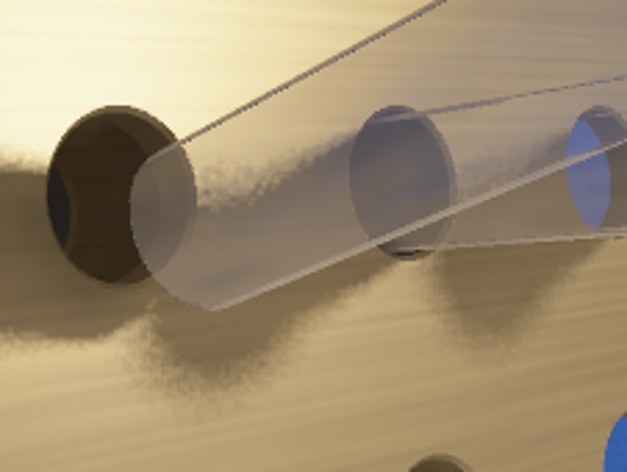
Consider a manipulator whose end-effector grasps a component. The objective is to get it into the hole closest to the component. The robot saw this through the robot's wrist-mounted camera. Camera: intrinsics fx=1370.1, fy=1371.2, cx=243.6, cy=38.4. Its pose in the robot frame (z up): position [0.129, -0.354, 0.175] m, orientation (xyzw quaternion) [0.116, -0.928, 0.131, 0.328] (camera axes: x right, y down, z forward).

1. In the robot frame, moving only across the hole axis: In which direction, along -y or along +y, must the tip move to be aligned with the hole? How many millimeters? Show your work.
Move toward the bottom of the picture ≈ -4.2 mm, along [-0.32, 0.95, 0.00]
Move to the far side ≈ -1.4 mm, along [-0.95, -0.32, 0.00]
y: -4.2 × 0.95 + -1.4 × -0.32 = -3.5 mm
So: -y, 3.5 mm

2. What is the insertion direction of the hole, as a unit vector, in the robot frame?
[0.00, 0.00, -1.00]

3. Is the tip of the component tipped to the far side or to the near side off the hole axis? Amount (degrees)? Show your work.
If it were straight, the component would be seen about 38° from end-on
It's seen about 46° from end-on
Its rear end leans 46 - 38 = 8° to the far side, so its tip points to the near side
So: Near side, 8°

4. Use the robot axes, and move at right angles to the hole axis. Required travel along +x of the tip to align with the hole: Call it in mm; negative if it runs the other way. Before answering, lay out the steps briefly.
Move toward the bottom of the picture ≈ -4.2 mm, along [-0.32, 0.95, 0.00]
Move to the far side ≈ -1.4 mm, along [-0.95, -0.32, 0.00]
x: -4.2 × -0.32 + -1.4 × -0.95 = 2.7 mm
So: 2.7

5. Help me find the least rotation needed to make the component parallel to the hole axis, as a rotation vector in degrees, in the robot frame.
[-15, 2, 0]

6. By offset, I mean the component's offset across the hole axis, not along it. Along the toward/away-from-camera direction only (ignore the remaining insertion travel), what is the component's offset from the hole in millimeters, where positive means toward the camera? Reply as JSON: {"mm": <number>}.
{"mm": -1.4}

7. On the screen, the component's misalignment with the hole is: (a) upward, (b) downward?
(b) downward

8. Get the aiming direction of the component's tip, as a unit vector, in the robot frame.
[0.03, 0.26, -0.96]

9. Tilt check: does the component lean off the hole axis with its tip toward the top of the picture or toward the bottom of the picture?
Down
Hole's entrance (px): (124, 196)
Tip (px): (189, 230)
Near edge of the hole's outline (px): (51, 204)
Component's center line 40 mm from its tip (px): (502, 80)
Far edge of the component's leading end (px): (241, 225)
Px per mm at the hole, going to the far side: 7.8
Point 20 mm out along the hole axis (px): (245, 179)

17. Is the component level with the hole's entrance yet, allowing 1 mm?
No
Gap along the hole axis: 8.6 mm
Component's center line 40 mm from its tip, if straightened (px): (497, 199)
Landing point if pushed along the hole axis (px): (140, 235)
